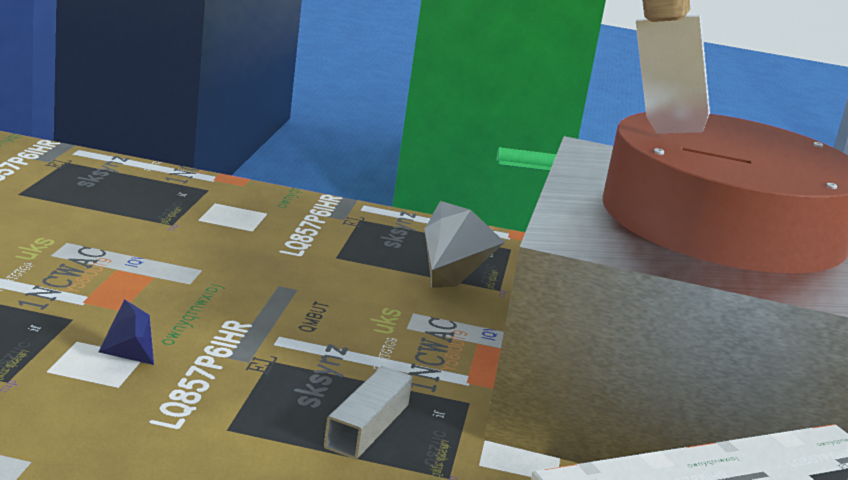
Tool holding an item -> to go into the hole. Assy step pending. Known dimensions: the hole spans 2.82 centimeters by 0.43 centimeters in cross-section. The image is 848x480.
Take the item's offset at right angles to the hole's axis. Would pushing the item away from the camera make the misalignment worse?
Yes
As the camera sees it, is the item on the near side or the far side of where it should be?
the far side
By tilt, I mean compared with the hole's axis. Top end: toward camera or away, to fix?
away
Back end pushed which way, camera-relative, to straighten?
Away from the camera.
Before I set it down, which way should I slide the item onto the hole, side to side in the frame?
Right
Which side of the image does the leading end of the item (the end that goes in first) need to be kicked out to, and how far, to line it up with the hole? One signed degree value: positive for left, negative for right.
17°
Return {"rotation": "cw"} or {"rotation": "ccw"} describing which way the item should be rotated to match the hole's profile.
{"rotation": "ccw"}
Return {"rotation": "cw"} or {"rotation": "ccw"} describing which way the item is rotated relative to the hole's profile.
{"rotation": "cw"}
